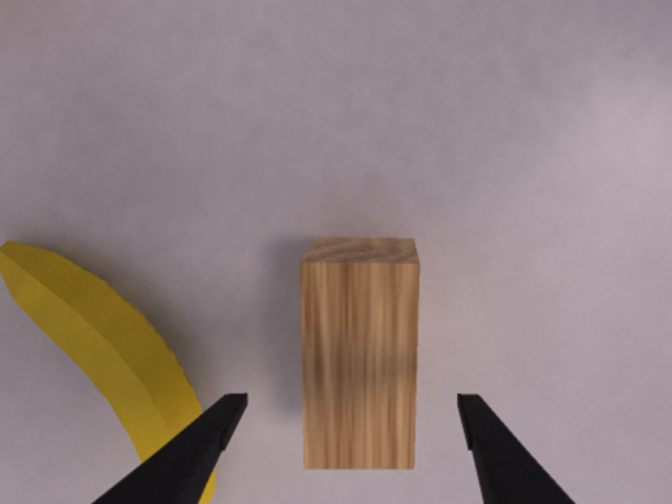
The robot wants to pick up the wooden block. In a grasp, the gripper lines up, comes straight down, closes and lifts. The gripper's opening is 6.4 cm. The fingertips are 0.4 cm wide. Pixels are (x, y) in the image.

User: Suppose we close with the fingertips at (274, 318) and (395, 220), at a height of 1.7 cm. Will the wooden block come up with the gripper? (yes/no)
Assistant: no
